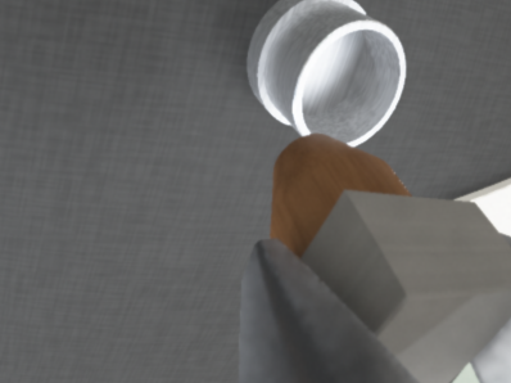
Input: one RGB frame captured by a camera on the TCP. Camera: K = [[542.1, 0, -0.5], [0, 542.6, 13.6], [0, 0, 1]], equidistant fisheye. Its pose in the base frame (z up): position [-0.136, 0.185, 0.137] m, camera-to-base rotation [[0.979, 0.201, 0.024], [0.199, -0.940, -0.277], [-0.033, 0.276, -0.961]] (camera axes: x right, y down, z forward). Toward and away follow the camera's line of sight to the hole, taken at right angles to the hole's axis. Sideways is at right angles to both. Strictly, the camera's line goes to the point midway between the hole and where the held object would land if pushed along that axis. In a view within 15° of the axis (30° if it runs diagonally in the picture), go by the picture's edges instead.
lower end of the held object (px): (305, 163)
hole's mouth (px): (353, 89)
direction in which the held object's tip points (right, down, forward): [0.09, -0.36, 0.93]
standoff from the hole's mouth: 18.1 mm
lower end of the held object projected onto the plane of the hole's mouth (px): (273, 126)
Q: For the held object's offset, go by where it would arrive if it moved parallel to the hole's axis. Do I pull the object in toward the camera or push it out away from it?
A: Push it out away from the camera, 12.7 mm.
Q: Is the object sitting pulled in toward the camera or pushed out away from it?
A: Pulled in toward the camera, 12.7 mm.
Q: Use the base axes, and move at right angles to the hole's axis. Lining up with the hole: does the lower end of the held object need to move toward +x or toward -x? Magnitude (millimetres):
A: +x, 20.2 mm
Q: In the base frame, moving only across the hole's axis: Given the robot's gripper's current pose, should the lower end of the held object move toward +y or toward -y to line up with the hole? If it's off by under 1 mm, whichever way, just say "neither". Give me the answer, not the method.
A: +y
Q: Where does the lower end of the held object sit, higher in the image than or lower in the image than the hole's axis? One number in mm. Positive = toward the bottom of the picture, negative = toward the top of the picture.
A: 20.6
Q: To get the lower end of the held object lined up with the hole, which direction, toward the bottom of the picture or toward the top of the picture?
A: up
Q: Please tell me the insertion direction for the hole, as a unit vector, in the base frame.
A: [0.00, 0.00, -1.00]
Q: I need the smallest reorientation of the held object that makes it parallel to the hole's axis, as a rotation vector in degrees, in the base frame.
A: [-6, 2, 0]
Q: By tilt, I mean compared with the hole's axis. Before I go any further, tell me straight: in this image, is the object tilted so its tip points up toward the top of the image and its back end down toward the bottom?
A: Yes
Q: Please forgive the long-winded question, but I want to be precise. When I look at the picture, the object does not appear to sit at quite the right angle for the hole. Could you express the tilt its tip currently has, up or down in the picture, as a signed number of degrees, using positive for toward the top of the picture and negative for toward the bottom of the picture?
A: +6.3°
